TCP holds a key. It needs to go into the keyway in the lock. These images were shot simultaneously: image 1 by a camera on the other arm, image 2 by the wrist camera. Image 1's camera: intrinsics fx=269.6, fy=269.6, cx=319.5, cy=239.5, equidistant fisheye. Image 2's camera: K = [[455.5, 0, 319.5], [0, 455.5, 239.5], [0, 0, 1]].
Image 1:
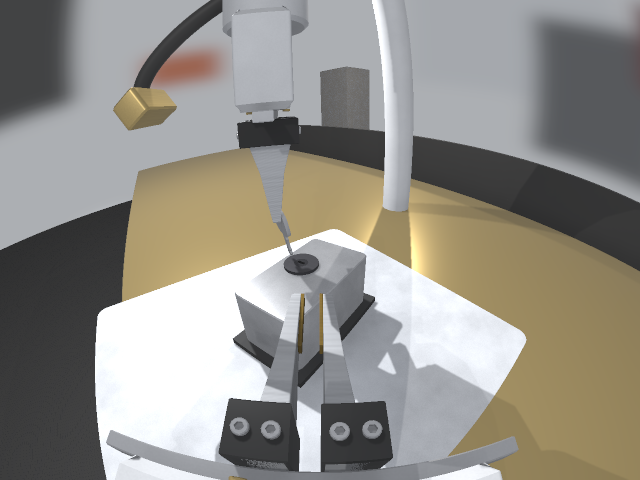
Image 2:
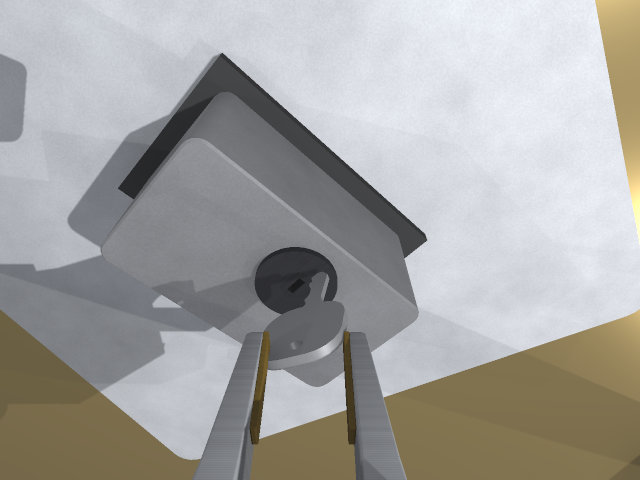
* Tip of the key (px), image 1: (291, 254)
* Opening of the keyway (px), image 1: (301, 262)
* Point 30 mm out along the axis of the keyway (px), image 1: (298, 231)
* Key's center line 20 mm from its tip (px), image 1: (285, 236)
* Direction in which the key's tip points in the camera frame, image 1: [0.18, 0.78, 0.60]
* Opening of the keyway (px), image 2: (296, 285)
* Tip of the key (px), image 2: (321, 274)
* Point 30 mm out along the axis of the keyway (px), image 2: (291, 346)
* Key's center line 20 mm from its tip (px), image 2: (311, 304)
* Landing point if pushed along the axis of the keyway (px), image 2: (321, 268)
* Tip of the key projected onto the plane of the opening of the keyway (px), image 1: (291, 257)

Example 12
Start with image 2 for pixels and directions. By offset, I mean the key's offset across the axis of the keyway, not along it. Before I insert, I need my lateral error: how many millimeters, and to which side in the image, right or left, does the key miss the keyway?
8.9 mm, right

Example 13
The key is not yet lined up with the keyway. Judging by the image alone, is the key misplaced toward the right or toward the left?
Toward the right

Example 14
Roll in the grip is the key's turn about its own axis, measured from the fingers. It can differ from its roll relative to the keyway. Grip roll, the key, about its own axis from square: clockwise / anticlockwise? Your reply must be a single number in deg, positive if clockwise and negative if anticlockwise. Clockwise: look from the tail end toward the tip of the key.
-21.1

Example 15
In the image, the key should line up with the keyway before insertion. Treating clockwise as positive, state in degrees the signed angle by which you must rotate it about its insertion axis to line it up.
-25.1°

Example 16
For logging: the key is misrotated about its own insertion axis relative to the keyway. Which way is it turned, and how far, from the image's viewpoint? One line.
clockwise 25.1 degrees

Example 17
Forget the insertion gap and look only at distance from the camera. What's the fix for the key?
Move it away from the camera.

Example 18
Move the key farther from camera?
Yes

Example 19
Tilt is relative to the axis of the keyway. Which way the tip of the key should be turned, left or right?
It should be turned to the left.

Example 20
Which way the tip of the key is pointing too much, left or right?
It points too much to the right.

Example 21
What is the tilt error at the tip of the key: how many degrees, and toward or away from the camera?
9.7° away from the camera

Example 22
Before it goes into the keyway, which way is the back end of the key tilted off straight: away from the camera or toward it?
The back end is tilted 9.7° toward the camera.

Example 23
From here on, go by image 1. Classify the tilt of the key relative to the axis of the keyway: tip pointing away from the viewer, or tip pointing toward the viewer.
Away

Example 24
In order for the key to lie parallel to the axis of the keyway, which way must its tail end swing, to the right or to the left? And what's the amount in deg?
9.8 degrees right

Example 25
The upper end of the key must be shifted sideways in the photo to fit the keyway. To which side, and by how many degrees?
Right, 9.8°

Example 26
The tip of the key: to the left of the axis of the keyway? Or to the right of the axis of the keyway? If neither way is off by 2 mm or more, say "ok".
Left

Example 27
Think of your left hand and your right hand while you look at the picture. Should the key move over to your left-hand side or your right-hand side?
It should move over to the right-hand side.
